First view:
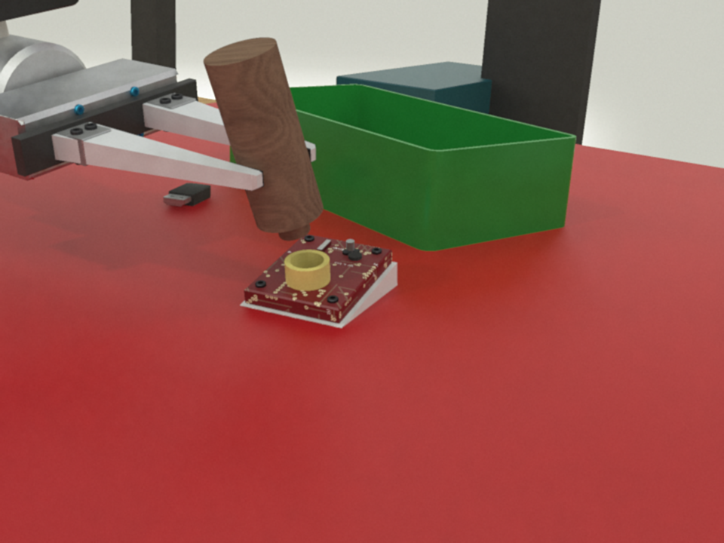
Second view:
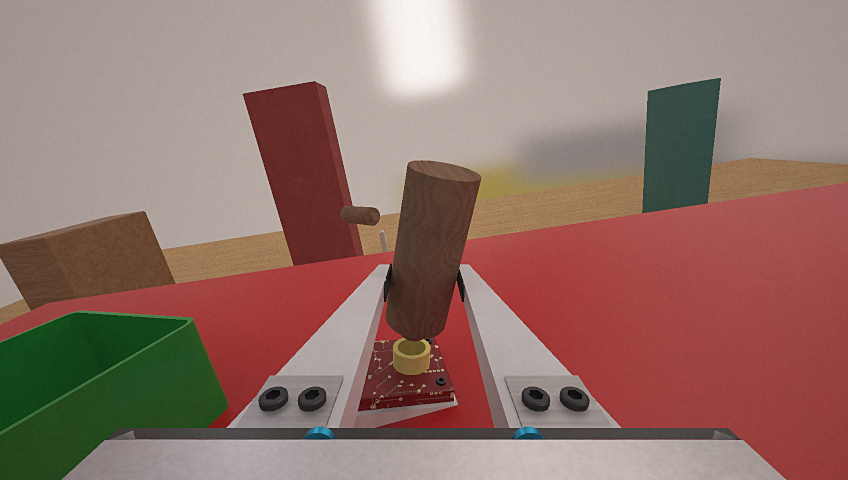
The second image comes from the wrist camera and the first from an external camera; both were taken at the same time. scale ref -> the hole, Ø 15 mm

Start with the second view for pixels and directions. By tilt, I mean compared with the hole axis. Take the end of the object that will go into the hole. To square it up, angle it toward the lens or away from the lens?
Toward the lens
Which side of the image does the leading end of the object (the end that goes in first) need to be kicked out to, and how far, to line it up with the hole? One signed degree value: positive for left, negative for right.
-7.3°
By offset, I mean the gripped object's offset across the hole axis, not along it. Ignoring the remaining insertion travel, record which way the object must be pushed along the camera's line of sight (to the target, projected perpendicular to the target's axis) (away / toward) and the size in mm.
Away, 5.3 mm
